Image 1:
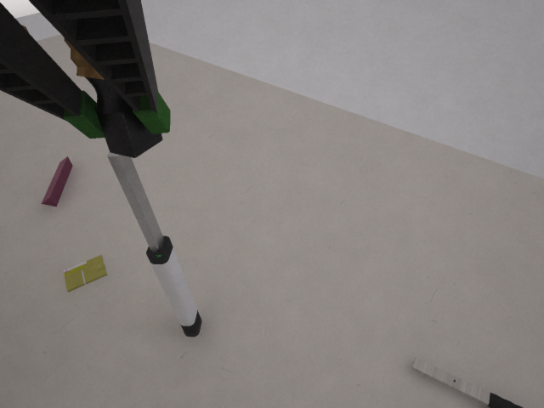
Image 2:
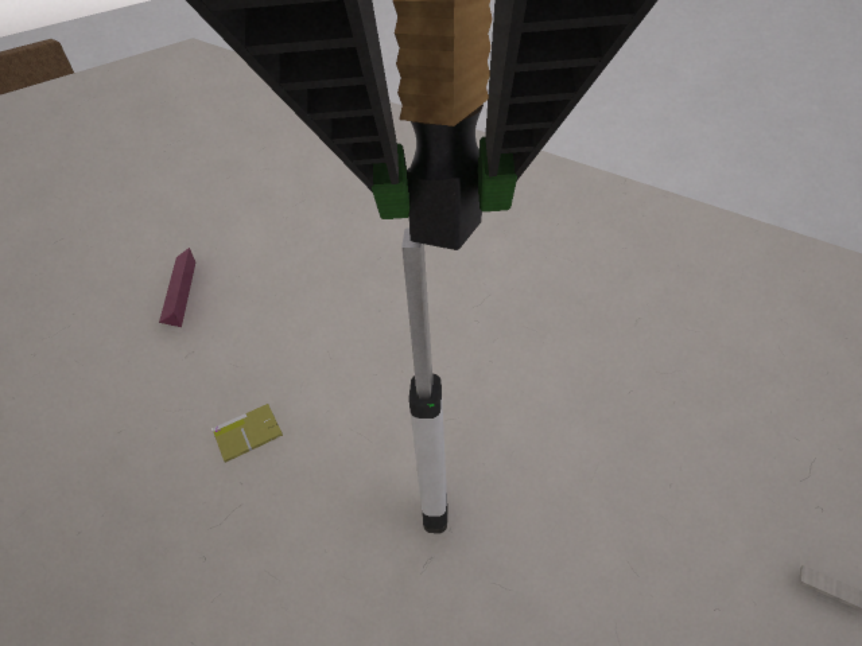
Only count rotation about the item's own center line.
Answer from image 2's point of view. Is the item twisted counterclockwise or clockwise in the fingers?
clockwise
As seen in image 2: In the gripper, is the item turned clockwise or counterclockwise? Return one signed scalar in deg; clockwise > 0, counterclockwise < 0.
25
